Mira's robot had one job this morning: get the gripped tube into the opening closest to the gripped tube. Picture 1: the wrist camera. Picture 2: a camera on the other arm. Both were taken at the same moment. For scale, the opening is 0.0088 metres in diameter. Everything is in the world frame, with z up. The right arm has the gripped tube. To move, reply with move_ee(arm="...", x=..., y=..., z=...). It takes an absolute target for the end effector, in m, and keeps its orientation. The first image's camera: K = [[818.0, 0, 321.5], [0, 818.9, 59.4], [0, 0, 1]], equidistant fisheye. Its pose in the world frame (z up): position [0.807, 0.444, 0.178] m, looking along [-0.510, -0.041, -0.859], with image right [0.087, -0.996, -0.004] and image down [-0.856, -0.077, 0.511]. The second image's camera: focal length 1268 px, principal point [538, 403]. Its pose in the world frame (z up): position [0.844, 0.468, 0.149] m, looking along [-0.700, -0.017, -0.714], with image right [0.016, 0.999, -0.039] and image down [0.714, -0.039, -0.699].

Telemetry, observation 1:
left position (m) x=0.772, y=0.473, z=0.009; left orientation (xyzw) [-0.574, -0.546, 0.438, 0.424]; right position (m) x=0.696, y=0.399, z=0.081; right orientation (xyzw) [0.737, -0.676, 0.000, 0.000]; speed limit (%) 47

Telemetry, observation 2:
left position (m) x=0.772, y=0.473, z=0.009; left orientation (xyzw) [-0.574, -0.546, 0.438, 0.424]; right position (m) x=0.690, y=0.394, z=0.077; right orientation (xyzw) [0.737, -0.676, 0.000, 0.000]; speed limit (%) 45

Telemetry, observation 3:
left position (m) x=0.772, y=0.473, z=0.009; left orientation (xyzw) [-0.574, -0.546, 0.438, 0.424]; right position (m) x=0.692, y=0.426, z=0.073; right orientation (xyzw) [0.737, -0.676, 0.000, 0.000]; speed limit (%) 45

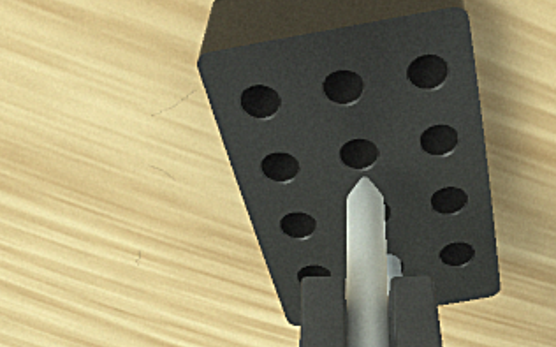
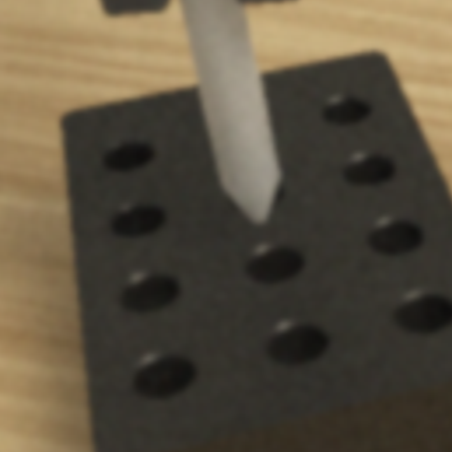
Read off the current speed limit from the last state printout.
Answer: 45%
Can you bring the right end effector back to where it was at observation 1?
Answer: move_ee(arm="right", x=0.696, y=0.399, z=0.081)
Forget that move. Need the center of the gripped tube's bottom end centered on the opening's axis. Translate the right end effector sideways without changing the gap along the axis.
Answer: move_ee(arm="right", x=0.693, y=0.427, z=0.073)
